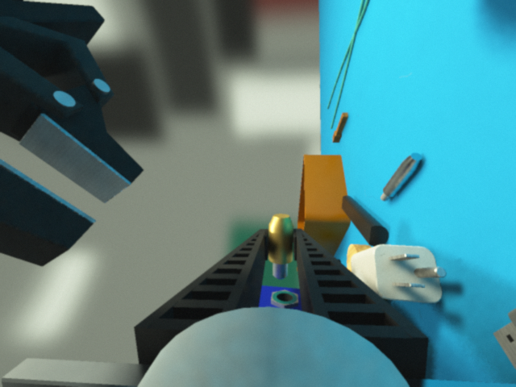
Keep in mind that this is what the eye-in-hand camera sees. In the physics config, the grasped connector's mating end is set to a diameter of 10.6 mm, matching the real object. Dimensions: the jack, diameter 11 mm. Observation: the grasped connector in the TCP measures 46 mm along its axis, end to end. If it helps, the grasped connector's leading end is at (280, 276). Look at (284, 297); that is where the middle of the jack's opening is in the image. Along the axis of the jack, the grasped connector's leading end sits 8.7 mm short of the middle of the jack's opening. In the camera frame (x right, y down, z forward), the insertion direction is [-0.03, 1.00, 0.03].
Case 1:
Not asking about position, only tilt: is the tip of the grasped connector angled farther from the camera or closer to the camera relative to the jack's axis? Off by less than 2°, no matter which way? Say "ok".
Farther

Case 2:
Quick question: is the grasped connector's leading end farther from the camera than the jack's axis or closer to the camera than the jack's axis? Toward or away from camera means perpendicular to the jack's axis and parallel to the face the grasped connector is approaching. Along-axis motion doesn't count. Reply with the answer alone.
Farther
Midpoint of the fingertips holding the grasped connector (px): (280, 239)
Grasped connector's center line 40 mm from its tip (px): (281, 223)
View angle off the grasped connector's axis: 60°
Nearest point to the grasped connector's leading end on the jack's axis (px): (285, 284)
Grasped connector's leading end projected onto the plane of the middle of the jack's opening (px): (279, 288)
